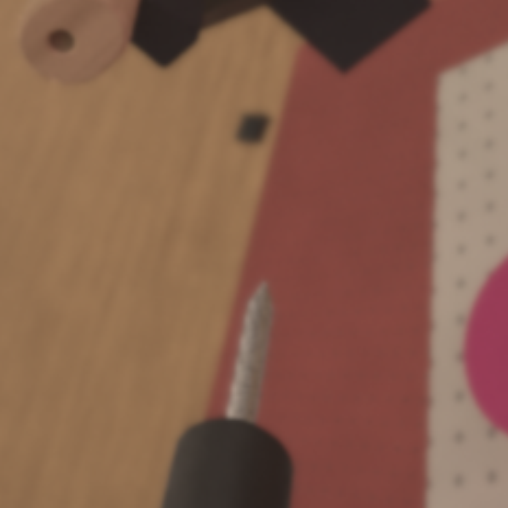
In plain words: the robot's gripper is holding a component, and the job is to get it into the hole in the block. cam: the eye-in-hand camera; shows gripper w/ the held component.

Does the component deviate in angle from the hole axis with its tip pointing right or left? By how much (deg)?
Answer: right, 7°
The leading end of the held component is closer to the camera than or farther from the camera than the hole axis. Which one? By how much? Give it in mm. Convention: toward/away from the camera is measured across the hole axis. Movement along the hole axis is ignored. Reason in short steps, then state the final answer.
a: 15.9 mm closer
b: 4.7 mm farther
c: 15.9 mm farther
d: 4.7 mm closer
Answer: Tip at (264,283), hole at (61,42)
Gap along the axis ≈ 18.8 mm
Pushed straight in, it lands at (266,178)
Its miss has a component of 101.4 px farther from the camera
Scale that way ≈ 6.36 px/mm
Offset = 101.4 / 6.36 = 15.9 mm
Final answer: c
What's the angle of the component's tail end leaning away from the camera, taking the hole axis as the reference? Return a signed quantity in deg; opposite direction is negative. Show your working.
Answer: If it were straight, the component would be seen about 45° from end-on
It's seen about 40° from end-on
Its tail end leans 45 - 40 = 5° closer to the camera, so its tip points farther from the camera
Final answer: -5
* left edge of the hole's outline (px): (48,40)
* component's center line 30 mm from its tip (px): (226,502)
